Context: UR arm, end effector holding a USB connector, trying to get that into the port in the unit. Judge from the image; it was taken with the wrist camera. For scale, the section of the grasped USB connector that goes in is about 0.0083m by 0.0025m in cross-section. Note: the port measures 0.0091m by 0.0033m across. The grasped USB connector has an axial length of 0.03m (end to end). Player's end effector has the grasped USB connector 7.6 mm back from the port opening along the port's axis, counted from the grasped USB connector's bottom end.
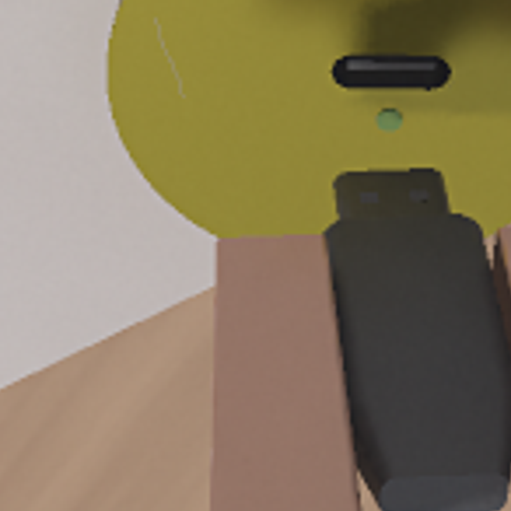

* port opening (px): (390, 72)
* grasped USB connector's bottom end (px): (387, 180)
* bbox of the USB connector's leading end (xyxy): [333, 165, 442, 194]
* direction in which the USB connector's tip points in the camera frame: [0.00, -0.70, 0.72]
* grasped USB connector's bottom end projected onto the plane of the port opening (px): (390, 118)
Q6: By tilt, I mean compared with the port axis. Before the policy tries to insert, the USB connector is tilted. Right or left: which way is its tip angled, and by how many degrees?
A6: Left, 8 degrees
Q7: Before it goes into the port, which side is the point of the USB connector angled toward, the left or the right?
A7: It's angled toward the left.
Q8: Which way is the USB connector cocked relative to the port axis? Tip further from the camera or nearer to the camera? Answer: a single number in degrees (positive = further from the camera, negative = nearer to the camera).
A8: -1
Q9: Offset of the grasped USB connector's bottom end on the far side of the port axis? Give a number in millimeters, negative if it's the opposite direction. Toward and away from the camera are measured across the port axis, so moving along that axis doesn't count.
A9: +4
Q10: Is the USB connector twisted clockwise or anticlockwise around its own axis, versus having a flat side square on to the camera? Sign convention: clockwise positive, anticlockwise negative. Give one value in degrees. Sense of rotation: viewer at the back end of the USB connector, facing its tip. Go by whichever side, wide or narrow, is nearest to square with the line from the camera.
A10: +11
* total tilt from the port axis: 8 deg
